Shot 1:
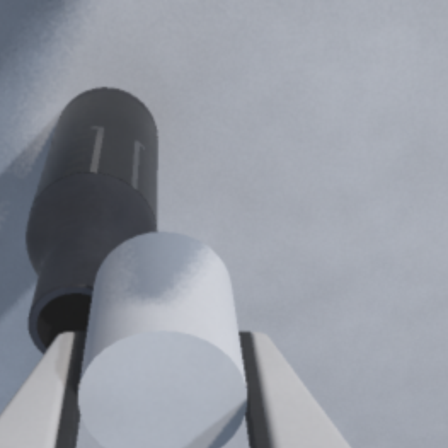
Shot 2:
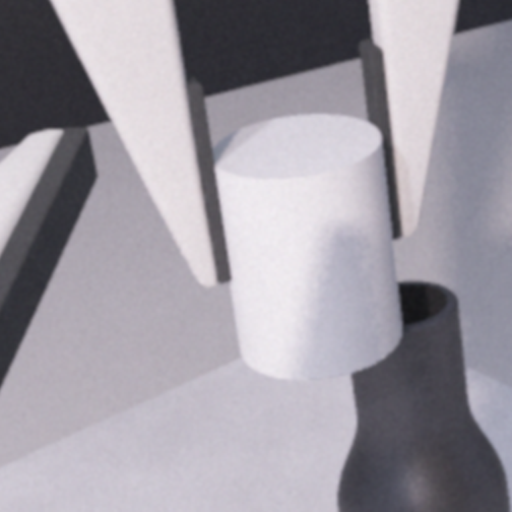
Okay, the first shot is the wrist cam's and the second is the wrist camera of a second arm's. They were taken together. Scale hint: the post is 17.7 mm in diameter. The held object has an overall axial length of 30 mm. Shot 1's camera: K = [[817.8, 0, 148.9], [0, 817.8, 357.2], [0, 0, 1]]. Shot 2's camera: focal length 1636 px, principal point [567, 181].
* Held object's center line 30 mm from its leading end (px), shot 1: [162, 401]
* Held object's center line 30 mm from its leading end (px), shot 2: [296, 147]
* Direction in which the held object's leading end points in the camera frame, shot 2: [0.06, 0.92, 0.40]
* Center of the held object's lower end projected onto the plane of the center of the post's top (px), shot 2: [323, 351]
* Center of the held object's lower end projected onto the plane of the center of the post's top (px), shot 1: [162, 288]
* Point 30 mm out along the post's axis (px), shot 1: [60, 441]
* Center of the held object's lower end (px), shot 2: [321, 340]
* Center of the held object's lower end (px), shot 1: [162, 294]
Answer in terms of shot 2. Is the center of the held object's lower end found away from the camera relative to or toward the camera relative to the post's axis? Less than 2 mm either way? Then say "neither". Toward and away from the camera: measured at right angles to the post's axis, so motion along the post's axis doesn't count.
Toward
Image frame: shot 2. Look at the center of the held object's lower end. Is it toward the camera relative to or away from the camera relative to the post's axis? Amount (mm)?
Toward, 11.9 mm
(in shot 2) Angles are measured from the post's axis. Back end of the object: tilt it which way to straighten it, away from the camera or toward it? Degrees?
Away from the camera, 2°
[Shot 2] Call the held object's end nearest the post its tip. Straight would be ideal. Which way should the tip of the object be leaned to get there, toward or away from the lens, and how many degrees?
Toward the lens, 2°
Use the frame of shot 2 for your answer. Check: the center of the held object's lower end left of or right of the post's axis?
Left
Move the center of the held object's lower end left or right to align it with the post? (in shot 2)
Right
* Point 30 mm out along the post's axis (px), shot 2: [377, 119]
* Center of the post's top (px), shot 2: [400, 304]
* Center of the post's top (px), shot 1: [77, 328]
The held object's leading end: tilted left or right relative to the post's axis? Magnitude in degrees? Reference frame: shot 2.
Left, 1°
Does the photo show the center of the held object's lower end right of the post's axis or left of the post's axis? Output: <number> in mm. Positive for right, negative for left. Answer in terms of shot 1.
14.0
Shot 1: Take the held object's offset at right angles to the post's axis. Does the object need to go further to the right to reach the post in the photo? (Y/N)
N
